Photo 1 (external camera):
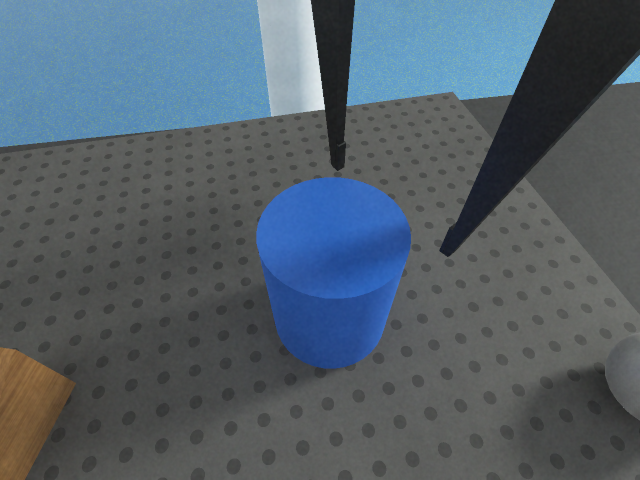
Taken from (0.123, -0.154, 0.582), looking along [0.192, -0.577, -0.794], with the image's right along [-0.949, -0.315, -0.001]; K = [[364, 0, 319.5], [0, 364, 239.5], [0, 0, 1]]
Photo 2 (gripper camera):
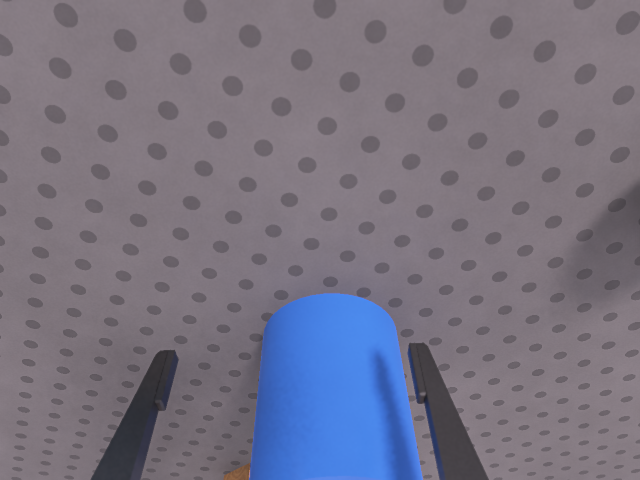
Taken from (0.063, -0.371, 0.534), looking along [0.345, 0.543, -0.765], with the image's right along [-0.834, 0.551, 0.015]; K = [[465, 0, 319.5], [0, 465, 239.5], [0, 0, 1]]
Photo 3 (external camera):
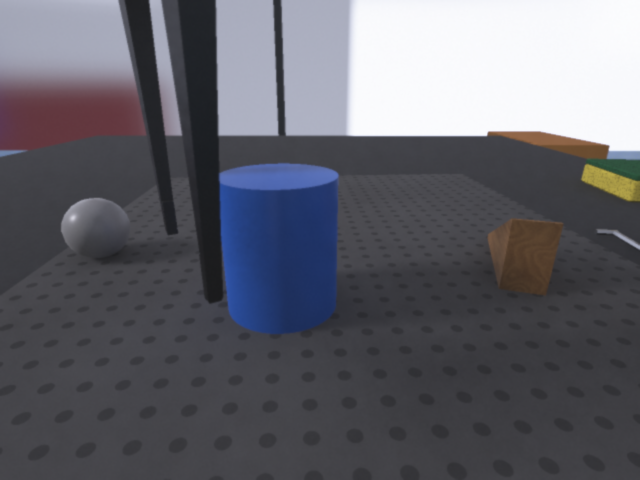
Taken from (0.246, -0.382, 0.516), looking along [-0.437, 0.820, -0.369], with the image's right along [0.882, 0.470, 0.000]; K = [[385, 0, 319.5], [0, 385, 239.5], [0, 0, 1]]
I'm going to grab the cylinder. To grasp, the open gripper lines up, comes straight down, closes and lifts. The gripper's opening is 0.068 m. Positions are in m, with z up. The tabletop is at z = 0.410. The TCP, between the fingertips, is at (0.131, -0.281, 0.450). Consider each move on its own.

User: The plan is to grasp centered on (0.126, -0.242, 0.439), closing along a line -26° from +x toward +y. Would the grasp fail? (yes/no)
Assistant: yes

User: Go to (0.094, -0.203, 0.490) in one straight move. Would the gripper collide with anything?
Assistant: Yes.

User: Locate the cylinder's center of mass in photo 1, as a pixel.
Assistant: (331, 278)
